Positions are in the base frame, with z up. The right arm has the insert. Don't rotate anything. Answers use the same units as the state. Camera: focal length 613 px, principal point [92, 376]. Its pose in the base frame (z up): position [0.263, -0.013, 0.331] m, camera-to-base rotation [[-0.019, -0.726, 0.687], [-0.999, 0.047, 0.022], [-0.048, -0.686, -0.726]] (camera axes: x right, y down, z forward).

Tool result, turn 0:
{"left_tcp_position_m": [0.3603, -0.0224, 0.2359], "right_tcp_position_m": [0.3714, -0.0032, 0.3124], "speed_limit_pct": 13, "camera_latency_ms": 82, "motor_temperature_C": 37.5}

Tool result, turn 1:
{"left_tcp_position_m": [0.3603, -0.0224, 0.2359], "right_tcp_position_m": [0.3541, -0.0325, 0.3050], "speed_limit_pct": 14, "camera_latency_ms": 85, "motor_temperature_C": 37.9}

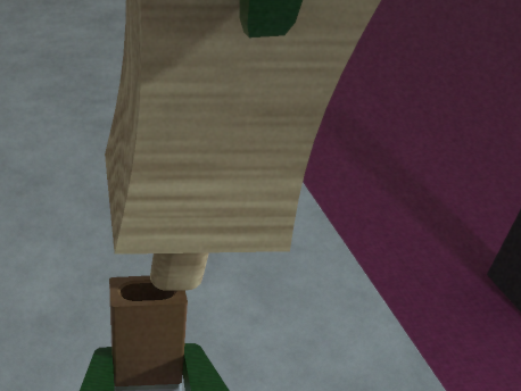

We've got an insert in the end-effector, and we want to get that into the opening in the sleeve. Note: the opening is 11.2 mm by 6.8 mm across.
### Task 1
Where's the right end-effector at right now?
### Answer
[0.3541, -0.0325, 0.3050]
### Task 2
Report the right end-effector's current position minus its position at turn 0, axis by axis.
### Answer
[-0.0173, -0.0293, -0.0074]
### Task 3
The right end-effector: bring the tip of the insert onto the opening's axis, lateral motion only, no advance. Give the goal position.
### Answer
[0.3523, -0.0265, 0.3052]
